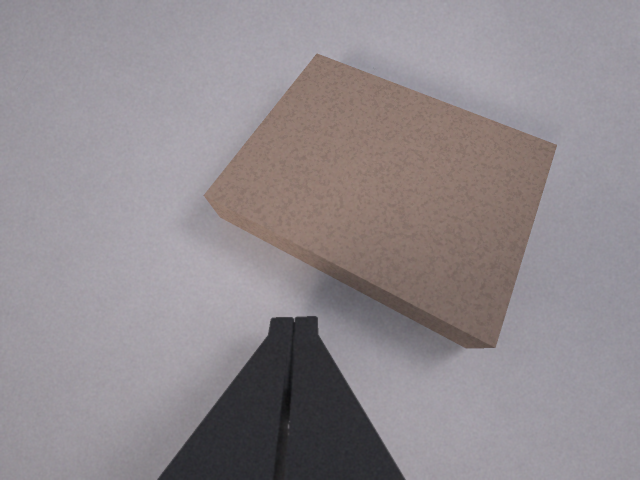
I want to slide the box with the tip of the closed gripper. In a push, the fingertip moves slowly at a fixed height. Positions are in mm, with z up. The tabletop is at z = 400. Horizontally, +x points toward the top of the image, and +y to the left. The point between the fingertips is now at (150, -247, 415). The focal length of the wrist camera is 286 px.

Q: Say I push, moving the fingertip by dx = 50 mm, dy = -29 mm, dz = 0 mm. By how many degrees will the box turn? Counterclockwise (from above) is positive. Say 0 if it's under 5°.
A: 0

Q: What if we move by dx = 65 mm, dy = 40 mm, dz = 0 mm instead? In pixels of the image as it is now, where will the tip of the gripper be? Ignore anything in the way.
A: (216, 192)

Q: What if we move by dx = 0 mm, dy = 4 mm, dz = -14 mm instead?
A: (288, 333)

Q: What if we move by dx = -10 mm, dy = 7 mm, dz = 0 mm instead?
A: (276, 357)

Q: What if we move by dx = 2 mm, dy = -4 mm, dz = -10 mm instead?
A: (305, 328)
